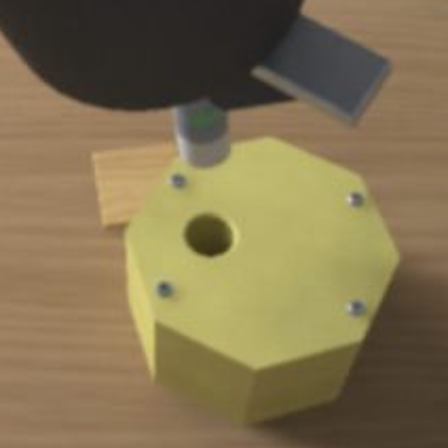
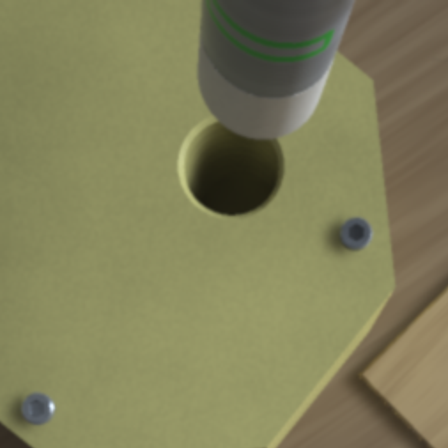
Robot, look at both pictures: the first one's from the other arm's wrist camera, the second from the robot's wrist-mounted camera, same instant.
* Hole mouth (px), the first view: (210, 235)
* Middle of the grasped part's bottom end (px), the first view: (205, 149)
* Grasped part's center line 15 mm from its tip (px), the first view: (200, 112)
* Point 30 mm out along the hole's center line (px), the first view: (216, 174)
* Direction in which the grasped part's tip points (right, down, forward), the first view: [0.10, 0.55, 0.83]
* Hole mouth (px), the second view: (231, 165)
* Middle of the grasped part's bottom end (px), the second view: (259, 79)
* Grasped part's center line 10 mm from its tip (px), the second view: (269, 31)
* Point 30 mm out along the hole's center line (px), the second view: (215, 76)
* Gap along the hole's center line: 34.6 mm
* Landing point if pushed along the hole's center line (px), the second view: (266, 180)
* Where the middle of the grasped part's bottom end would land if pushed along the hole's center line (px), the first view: (199, 221)
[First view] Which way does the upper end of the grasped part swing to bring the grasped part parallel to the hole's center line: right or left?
Right
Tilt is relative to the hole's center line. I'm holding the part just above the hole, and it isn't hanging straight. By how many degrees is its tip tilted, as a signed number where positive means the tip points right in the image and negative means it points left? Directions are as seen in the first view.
7°
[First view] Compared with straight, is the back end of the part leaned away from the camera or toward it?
Away from the camera
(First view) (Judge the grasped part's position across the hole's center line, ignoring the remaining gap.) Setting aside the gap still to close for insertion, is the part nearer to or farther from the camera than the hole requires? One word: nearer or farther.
farther
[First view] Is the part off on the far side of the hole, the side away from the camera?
Yes
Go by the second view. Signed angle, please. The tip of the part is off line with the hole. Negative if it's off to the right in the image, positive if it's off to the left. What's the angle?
8°
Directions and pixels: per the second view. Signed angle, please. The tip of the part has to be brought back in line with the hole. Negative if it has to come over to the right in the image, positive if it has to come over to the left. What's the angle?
-8°
